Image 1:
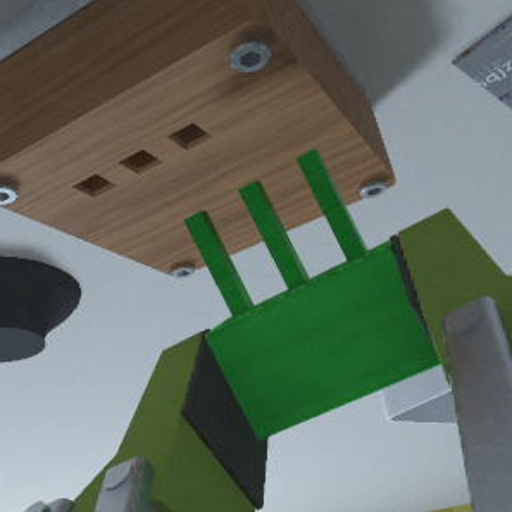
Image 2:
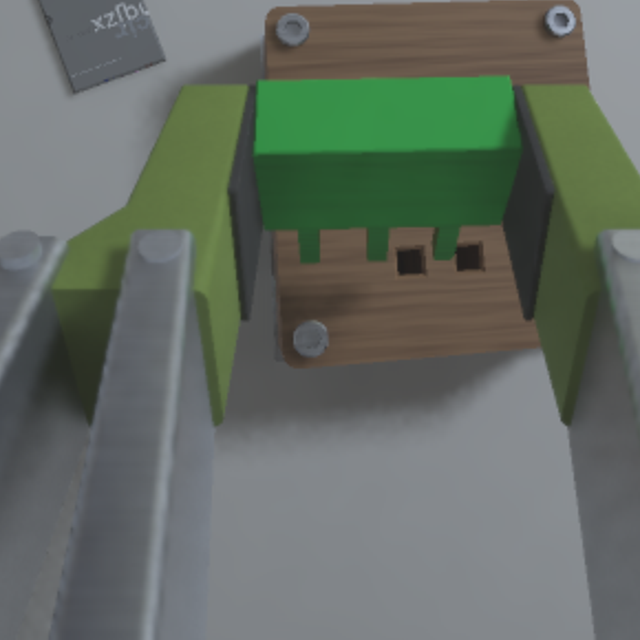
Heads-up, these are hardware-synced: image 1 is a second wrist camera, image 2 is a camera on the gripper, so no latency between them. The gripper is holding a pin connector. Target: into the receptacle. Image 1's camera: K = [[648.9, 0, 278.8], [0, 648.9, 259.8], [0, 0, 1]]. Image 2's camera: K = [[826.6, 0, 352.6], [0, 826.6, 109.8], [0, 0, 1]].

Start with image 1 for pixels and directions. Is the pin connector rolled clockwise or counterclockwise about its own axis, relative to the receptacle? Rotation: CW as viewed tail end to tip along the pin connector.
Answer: clockwise
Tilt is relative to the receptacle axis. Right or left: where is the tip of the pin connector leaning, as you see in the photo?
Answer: left
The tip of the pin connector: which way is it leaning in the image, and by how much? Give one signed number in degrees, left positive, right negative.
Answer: 16°
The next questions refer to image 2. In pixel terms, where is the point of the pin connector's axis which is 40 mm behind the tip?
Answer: (385, 122)
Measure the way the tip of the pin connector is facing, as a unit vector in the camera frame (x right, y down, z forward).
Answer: [-0.01, 0.60, 0.80]
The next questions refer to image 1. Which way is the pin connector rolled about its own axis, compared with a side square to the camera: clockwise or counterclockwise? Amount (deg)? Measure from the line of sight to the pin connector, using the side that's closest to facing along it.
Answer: counterclockwise, 15°
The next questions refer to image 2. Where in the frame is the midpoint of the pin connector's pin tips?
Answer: (376, 252)
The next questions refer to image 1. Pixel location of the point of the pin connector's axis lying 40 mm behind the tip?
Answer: (348, 380)
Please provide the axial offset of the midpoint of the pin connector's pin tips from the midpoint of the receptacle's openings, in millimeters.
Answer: 14.2 mm
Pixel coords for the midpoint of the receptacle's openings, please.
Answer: (141, 162)
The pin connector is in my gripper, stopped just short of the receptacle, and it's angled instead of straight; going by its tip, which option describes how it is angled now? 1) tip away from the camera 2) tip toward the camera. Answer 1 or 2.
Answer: 2
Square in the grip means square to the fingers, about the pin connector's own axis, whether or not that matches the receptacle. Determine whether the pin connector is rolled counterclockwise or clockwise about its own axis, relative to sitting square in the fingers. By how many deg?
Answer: counterclockwise, 2°
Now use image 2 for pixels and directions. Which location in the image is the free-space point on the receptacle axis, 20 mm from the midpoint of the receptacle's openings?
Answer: (497, 256)
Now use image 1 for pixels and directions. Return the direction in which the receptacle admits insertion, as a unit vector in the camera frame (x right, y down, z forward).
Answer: [-0.21, -0.90, 0.39]
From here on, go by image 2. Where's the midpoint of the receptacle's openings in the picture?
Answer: (468, 258)
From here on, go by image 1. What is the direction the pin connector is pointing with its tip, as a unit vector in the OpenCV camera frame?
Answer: [-0.45, -0.89, -0.01]
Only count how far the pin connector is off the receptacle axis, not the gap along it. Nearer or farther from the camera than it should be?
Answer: nearer
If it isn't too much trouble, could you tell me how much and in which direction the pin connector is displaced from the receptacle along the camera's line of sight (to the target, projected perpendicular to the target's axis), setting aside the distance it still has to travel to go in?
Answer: 8.1 mm toward the camera
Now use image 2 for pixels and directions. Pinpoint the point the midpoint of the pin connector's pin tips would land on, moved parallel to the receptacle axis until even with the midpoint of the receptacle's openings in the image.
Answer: (365, 253)
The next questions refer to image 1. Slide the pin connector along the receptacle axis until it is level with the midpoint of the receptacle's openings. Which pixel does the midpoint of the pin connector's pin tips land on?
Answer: (234, 122)
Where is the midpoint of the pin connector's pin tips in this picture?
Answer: (249, 185)
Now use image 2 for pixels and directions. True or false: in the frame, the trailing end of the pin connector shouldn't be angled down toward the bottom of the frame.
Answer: False
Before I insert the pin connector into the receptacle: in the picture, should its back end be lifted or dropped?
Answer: Dropped
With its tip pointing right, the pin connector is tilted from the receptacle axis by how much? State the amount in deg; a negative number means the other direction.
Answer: 6
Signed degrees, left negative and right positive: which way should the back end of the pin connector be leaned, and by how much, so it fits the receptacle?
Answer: +6°
